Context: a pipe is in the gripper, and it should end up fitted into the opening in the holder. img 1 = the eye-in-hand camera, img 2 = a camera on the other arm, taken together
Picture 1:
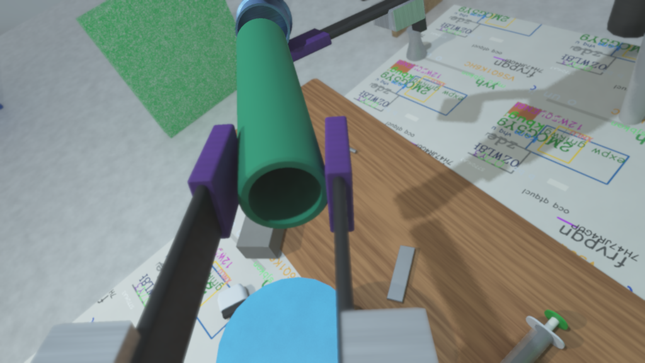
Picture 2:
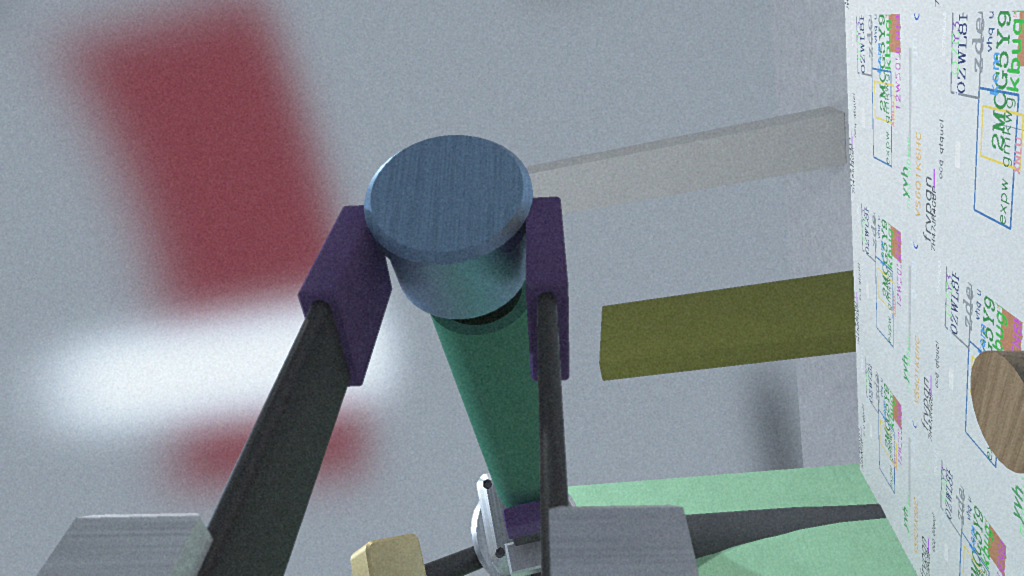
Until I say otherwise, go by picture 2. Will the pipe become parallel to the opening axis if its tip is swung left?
no

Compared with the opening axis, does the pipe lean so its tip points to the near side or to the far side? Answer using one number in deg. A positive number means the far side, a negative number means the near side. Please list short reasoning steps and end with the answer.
Tip at [479, 289]
50 mm back along its center line: [504, 389]
If it were straight, that would be at [497, 376]
The difference has a component of 15.0 px to the near side
At about 2.98 px/mm, that's 15.0 / 2.98 = 5.0 mm
Its back end leans asin(5.0 / 50) = 6° that way, so its tip points to the far side
=> 6

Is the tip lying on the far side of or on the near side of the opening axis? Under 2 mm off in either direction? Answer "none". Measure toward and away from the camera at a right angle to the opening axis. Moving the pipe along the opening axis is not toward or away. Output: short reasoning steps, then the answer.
Picture 2: tip at [479, 289], opening at [463, 261]
Picture 1: tip at [261, 44], opening at [262, 32]
Let g be the gap along the axis, d the offset away from picture 2's camera, and s the offset to the right in picture 2
s ≈ 2.4 mm
In picture 2 it looks 7.7 mm out along the axis: 0.59 g - 0.81 d + 0.01 s = 7.7
In picture 1 it looks 0.5 mm across the axis (right is positive): -0.95 d + 0.32 s = 0.5
Solving: g = 13.4 mm, d = 0.3 mm
=> none

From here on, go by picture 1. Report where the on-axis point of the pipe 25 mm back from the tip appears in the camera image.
[264, 62]

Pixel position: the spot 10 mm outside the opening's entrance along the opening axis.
[261, 37]

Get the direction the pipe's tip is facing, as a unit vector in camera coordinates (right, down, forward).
[-0.17, -0.61, 0.77]

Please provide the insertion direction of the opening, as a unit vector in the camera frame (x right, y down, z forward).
[-0.07, -0.60, 0.79]

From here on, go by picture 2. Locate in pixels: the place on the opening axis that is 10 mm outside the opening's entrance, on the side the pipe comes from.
[468, 285]

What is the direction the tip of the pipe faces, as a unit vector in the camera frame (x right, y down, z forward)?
[-0.11, -0.61, -0.78]

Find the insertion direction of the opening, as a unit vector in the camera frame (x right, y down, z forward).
[-0.07, -0.54, -0.84]

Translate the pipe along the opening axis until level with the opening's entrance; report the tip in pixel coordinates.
[473, 258]

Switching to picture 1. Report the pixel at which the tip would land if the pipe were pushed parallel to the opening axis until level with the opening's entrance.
[263, 36]
